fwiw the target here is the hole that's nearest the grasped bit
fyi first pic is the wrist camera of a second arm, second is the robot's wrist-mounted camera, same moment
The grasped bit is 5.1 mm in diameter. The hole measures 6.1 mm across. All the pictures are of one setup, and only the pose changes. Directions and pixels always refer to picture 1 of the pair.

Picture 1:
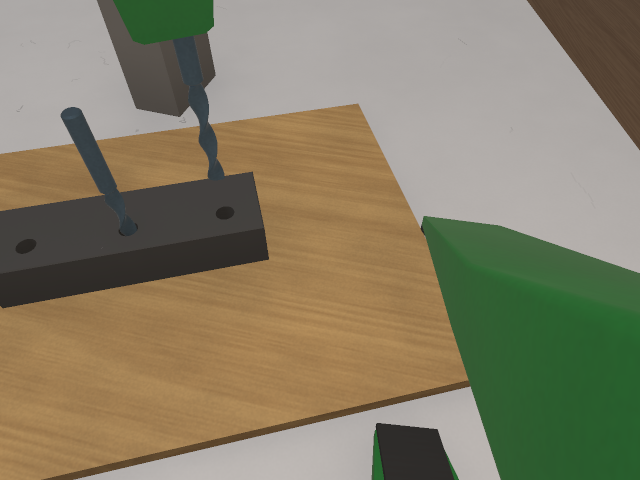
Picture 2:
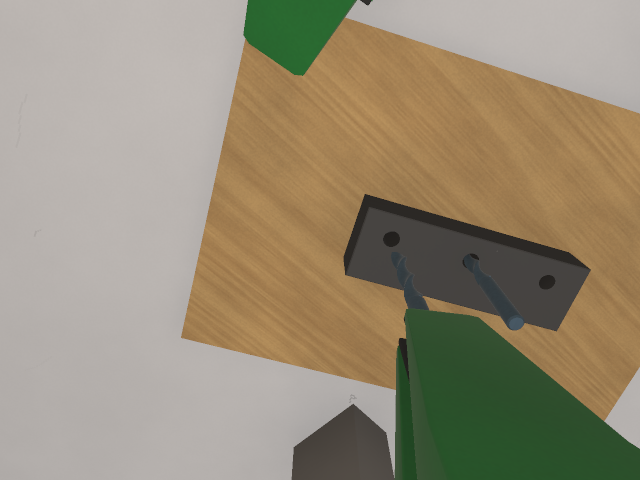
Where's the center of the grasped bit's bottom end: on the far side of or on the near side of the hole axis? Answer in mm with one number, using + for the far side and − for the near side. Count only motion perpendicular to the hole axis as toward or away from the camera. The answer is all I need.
0.0
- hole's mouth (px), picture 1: [225, 212]
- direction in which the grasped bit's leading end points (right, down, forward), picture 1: [0.01, 0.63, 0.77]

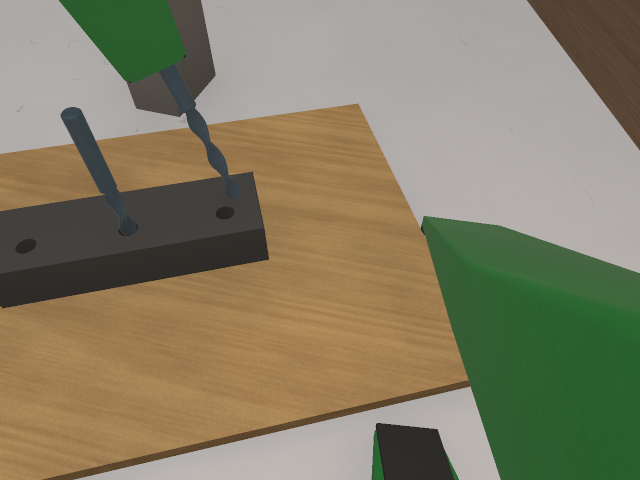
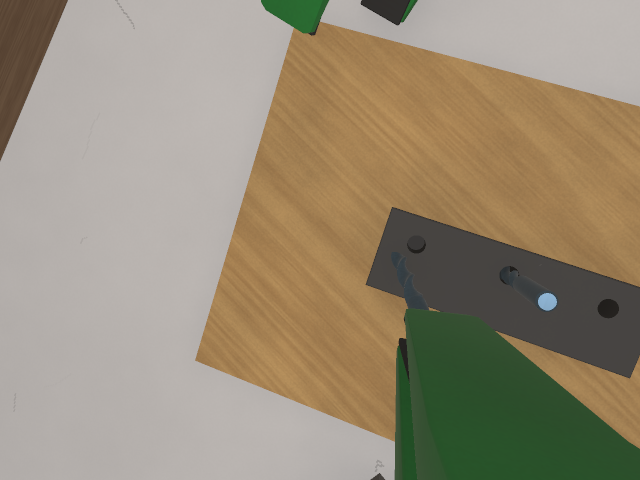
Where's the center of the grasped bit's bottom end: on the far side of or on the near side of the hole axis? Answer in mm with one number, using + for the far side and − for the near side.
5.2
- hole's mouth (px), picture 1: [225, 212]
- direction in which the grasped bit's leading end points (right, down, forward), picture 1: [0.32, 0.72, 0.61]

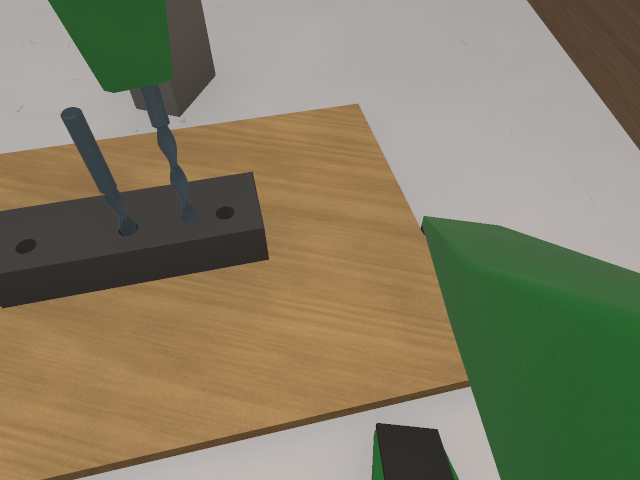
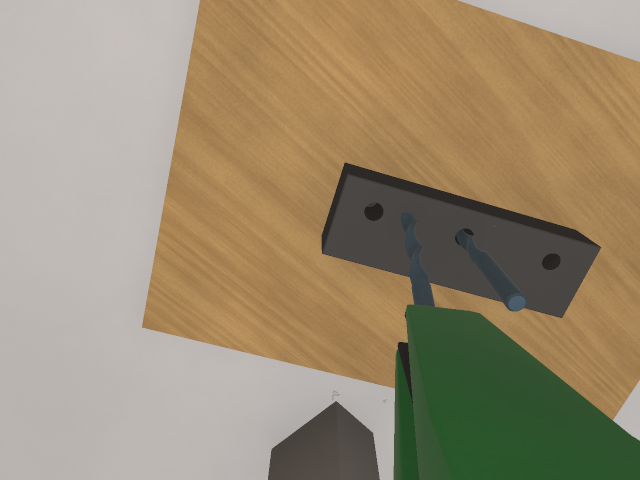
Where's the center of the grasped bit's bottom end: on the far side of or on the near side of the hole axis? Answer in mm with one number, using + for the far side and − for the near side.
-0.4
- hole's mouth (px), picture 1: [225, 212]
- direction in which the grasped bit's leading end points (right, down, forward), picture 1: [0.11, 0.82, 0.57]

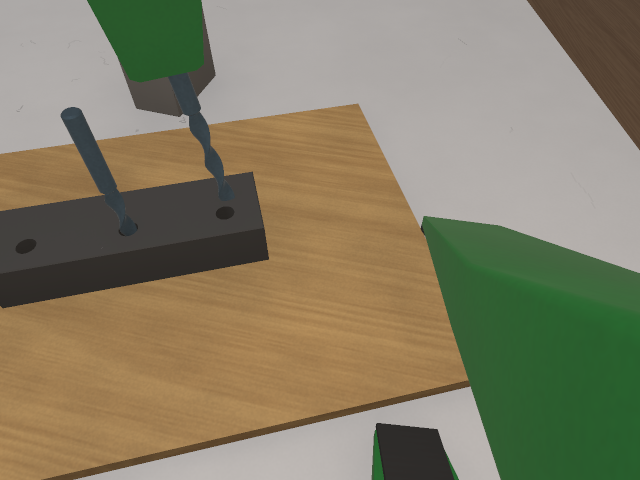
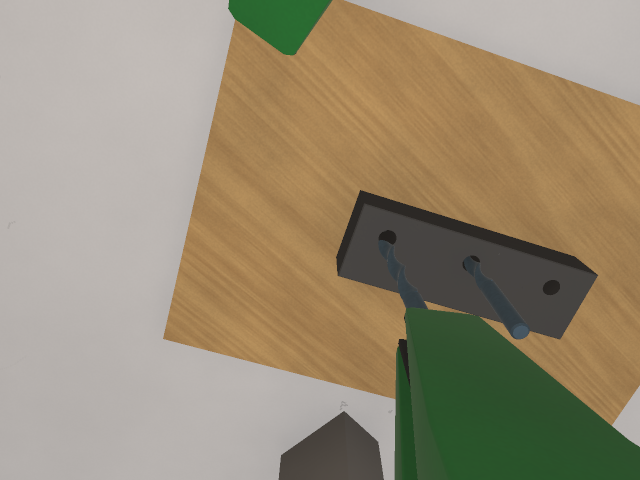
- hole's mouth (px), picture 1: [225, 212]
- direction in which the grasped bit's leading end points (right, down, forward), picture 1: [0.15, 0.65, 0.75]

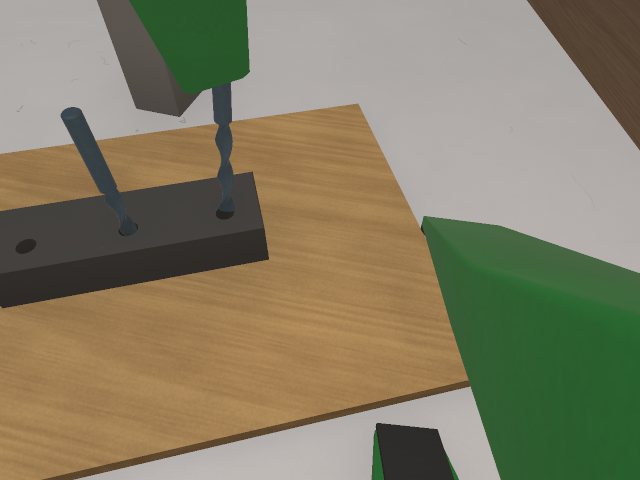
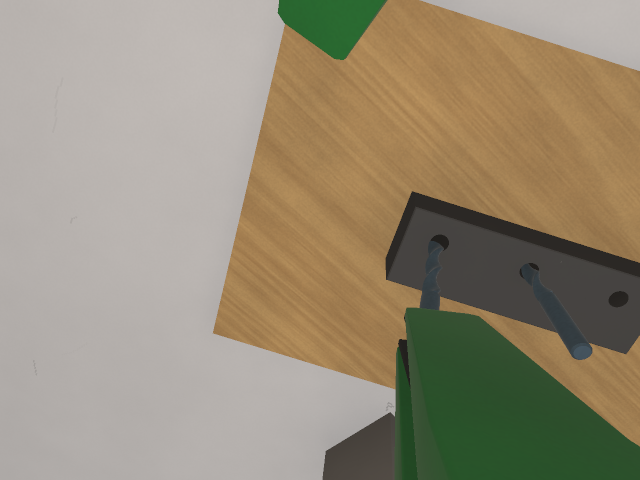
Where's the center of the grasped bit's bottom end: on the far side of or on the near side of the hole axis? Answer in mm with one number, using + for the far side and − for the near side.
0.9
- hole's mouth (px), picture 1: [225, 212]
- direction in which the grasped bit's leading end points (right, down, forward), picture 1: [-0.10, 0.72, 0.69]
